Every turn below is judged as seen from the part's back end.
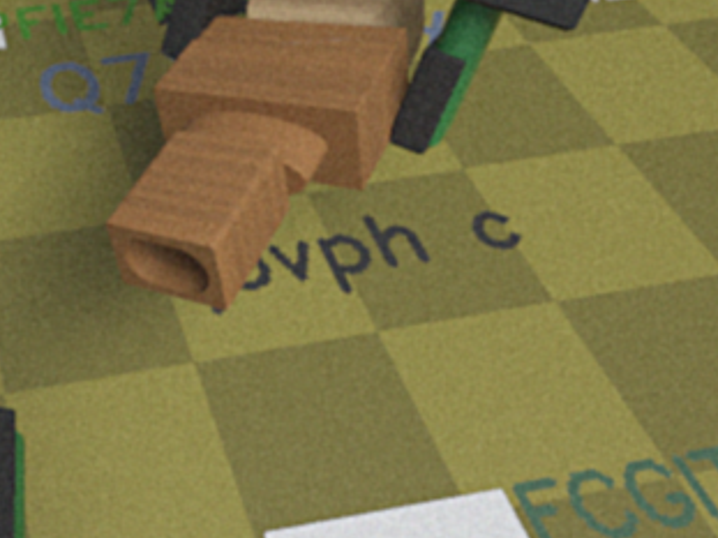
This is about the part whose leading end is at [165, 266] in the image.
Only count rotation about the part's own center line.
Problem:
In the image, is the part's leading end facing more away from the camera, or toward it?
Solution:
Toward
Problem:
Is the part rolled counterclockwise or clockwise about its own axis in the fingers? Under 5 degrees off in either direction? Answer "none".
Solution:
Clockwise
